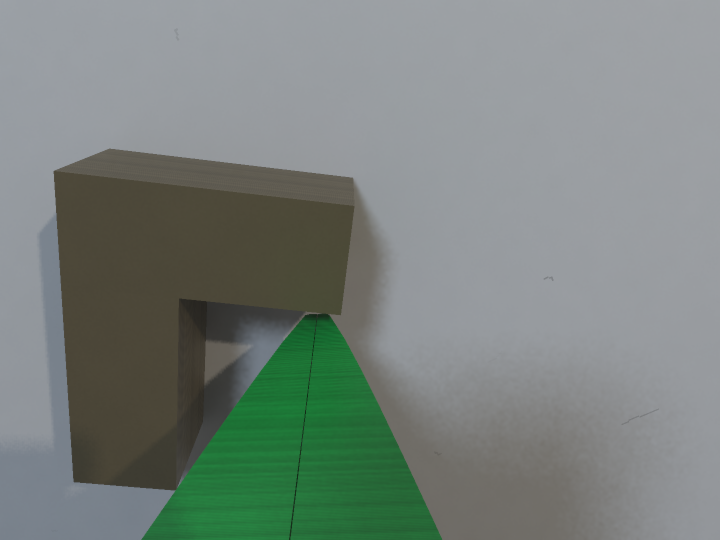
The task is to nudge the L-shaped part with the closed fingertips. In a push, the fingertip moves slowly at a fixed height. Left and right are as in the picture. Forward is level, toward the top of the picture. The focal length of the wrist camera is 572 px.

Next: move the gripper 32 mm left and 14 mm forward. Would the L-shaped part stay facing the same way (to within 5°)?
No

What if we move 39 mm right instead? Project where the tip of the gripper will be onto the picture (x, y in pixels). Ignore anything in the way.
(458, 318)

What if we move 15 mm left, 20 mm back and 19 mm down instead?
(277, 350)

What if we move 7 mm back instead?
(318, 343)
